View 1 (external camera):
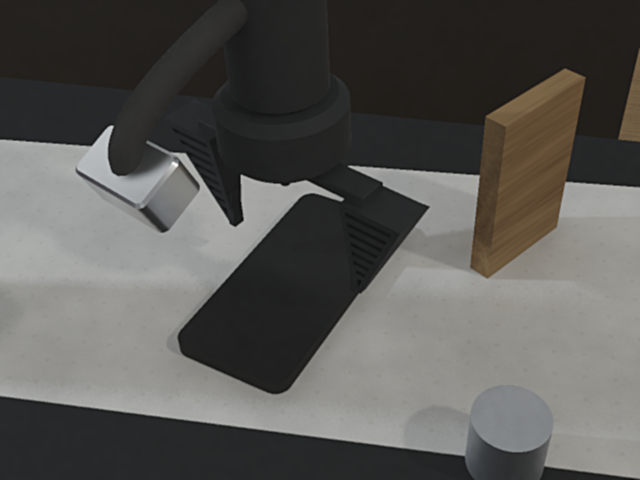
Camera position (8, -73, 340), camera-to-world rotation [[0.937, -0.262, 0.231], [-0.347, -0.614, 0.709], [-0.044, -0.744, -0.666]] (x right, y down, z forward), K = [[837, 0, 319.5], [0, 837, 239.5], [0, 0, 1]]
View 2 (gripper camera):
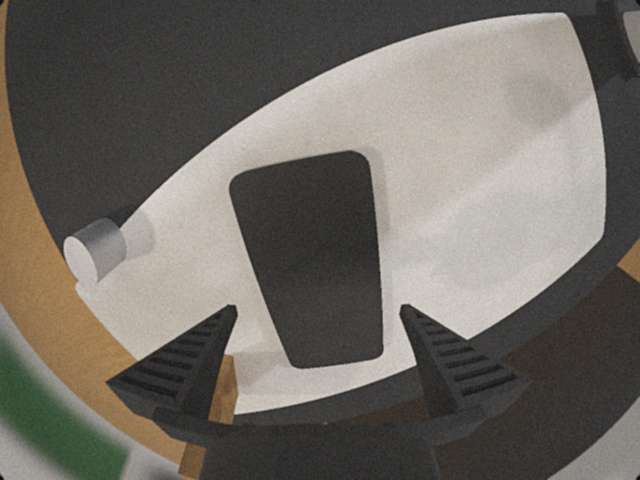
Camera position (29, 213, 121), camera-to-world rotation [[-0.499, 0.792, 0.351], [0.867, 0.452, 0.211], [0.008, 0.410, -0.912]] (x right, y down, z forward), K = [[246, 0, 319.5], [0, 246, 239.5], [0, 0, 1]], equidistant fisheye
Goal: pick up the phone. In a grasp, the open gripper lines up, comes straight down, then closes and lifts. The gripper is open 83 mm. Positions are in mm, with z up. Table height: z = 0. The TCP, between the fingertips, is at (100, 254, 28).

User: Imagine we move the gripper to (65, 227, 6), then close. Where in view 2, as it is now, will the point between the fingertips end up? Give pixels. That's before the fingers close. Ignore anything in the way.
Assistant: (305, 213)

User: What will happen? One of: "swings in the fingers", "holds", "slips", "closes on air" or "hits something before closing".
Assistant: holds

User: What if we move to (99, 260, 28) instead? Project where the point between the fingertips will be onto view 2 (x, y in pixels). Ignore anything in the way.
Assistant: (329, 315)

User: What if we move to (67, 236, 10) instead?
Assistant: (319, 227)

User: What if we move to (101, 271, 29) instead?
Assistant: (346, 327)
